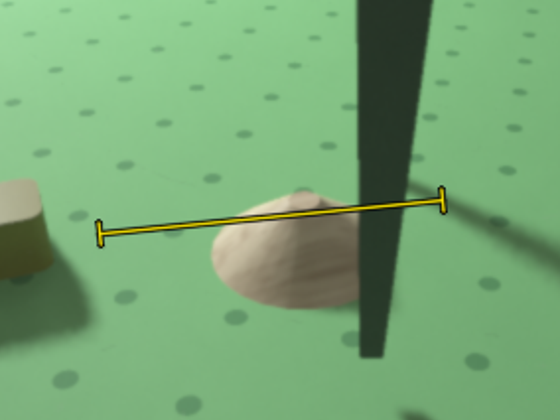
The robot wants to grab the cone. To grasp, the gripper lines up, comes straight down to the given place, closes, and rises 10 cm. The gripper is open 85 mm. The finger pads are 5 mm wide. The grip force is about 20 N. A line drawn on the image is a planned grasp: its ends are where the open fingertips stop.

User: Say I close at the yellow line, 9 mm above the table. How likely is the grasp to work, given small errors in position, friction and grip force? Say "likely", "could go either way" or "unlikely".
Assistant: unlikely
